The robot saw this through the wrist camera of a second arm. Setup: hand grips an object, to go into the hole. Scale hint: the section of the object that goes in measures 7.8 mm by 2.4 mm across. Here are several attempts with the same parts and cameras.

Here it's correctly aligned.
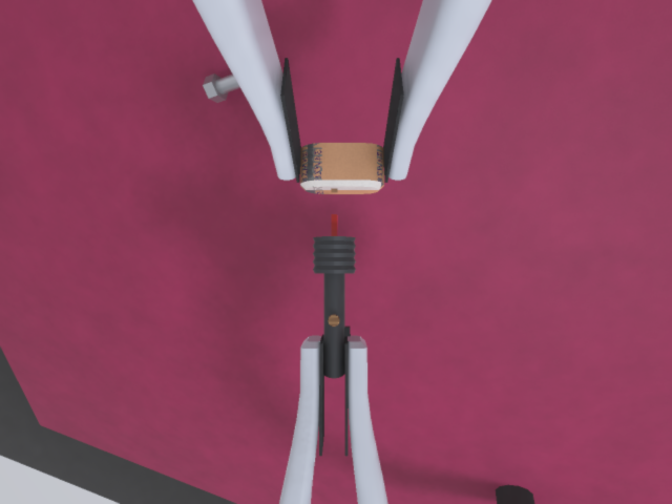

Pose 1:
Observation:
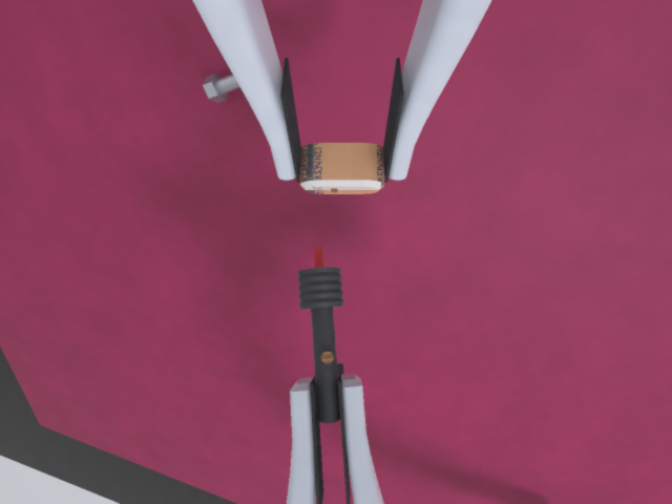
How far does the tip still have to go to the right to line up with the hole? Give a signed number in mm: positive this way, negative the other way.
6.4
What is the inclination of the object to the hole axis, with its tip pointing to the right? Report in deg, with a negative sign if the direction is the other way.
-4
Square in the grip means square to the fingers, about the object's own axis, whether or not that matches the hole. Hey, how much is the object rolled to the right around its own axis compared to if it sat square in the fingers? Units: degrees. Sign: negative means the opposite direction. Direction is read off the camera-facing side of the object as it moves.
10
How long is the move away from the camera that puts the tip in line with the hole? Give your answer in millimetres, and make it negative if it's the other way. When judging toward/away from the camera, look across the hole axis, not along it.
2.4
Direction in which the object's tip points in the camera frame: [-0.08, -0.98, 0.19]

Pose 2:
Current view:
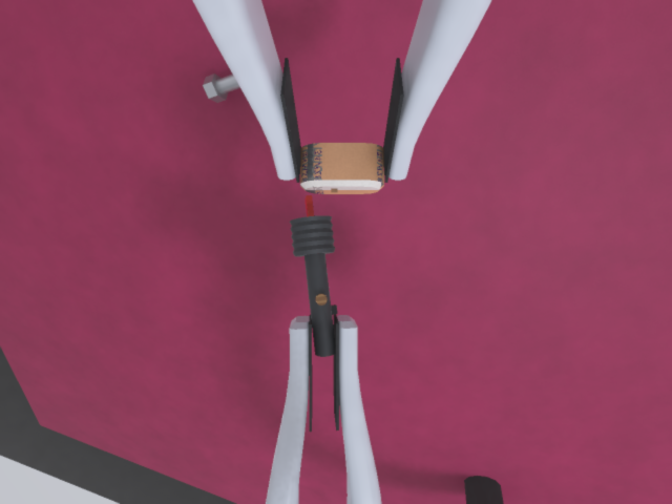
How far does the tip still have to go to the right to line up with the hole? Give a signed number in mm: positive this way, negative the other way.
10.3
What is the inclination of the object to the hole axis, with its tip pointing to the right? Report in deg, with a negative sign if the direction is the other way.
-7
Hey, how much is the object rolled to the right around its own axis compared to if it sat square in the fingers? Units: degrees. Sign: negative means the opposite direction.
5
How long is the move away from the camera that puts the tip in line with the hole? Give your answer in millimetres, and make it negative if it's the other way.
-0.8
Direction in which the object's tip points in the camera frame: [-0.11, -0.99, 0.05]

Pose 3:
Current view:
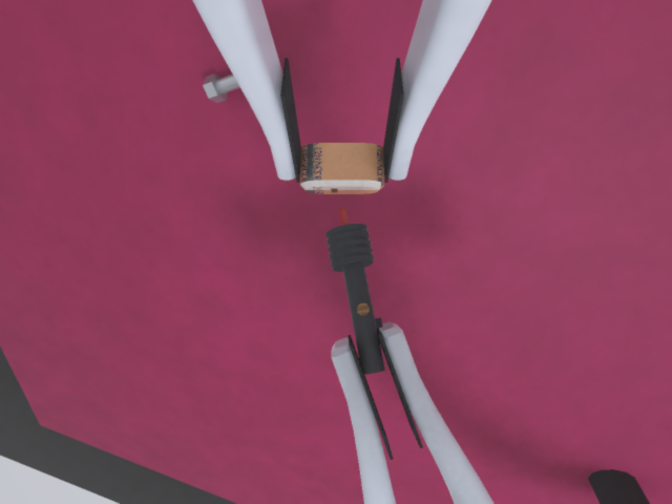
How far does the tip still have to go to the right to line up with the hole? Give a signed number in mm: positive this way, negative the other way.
-3.2
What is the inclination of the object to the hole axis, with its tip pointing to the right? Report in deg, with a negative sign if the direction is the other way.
-10
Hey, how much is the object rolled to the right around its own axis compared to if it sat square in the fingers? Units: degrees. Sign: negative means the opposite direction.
4
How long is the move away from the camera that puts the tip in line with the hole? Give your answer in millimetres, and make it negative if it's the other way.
-0.1
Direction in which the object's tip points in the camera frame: [-0.18, -0.95, 0.27]

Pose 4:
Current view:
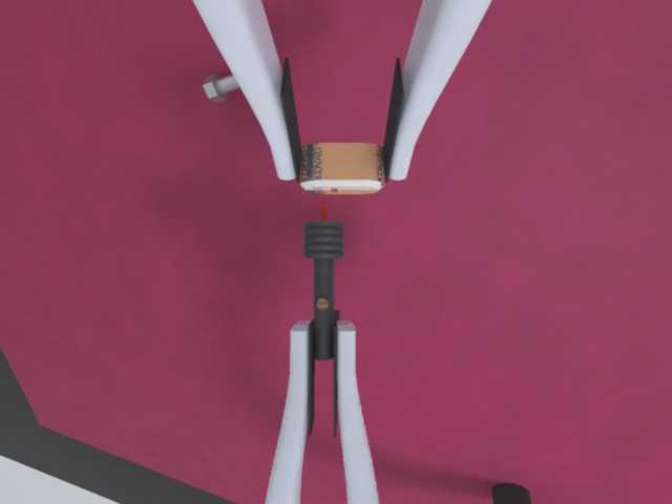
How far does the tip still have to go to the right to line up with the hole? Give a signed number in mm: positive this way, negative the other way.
4.1
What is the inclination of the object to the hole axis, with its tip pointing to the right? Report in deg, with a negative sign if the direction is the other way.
0
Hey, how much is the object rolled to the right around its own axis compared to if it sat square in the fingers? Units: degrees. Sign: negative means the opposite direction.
0
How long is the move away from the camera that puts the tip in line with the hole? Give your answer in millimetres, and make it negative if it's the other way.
-2.2
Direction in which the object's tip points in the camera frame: [0.00, -1.00, 0.05]

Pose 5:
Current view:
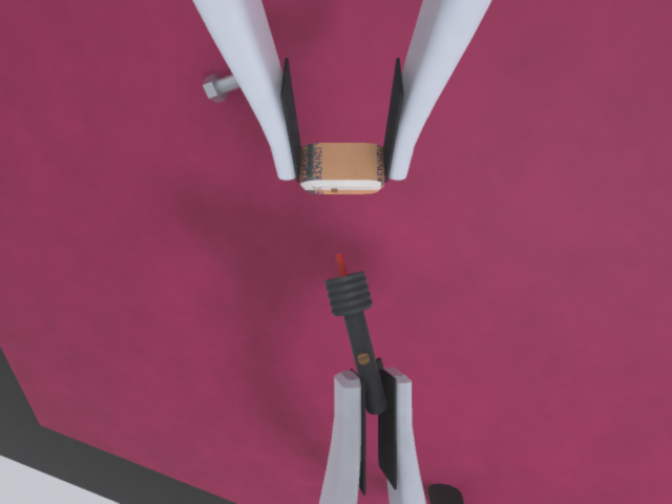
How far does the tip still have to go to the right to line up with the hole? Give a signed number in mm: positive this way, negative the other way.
-1.8
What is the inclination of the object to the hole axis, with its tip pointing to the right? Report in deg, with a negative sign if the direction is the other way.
-14
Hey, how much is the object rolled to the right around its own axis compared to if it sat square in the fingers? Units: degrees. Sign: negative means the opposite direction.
-19
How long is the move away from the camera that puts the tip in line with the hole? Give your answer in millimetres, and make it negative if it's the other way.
0.0
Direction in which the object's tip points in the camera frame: [-0.24, -0.97, 0.03]

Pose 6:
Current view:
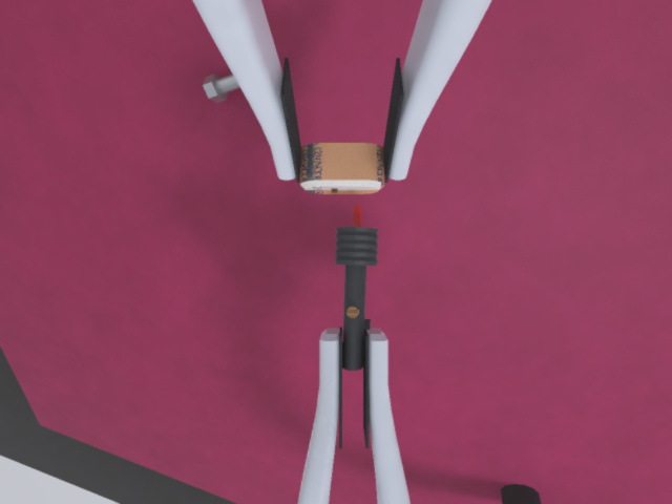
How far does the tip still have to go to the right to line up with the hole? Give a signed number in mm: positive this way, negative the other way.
-9.2
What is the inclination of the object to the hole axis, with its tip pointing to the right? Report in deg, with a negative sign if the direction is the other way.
2
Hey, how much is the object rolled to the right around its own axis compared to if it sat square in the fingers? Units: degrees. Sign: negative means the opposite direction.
-8
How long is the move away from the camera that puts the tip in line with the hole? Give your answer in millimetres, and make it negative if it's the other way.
1.7
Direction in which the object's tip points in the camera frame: [0.04, -1.00, 0.05]

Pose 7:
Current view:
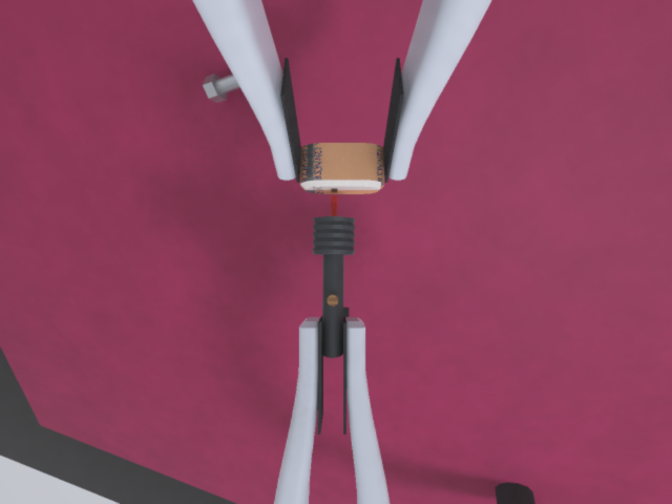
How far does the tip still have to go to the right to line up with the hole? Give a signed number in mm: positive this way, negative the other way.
0.0
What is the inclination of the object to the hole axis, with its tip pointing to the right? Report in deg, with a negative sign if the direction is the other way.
1
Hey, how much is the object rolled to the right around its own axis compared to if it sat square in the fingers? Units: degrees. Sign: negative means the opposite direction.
0
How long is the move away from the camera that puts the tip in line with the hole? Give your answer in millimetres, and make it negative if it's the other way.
0.0
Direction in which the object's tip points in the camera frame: [0.01, -1.00, 0.05]
